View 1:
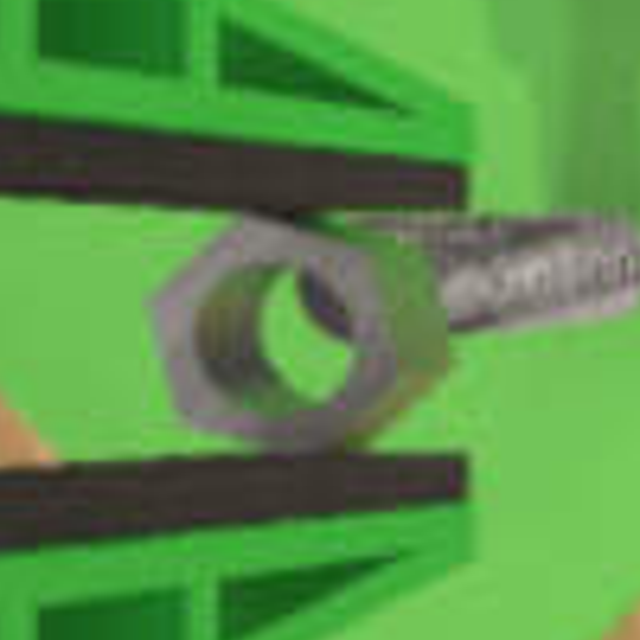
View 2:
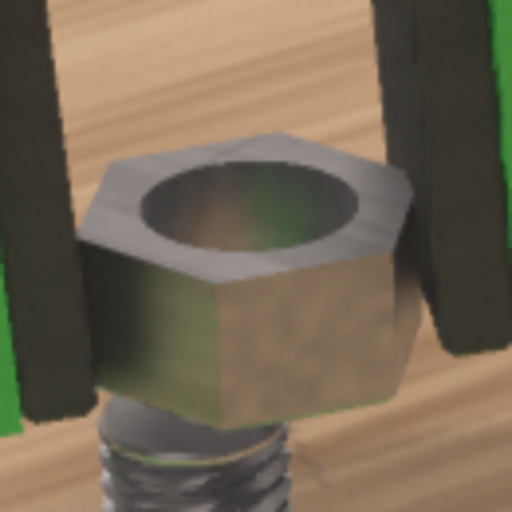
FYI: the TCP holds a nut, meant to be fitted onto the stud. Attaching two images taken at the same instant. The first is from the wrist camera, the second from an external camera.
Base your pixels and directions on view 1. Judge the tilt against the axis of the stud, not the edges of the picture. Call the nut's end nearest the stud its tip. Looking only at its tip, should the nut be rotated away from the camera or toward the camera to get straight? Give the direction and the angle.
Toward the camera, 2°

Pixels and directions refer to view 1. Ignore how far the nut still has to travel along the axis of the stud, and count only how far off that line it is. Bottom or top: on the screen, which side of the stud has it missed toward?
bottom

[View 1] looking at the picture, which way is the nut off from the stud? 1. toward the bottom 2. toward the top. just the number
1
